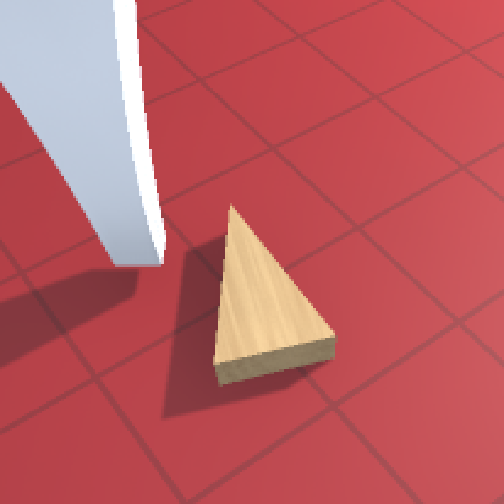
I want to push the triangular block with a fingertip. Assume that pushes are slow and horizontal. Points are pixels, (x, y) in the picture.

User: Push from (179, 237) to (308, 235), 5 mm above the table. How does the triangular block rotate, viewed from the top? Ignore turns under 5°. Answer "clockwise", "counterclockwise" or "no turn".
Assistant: clockwise
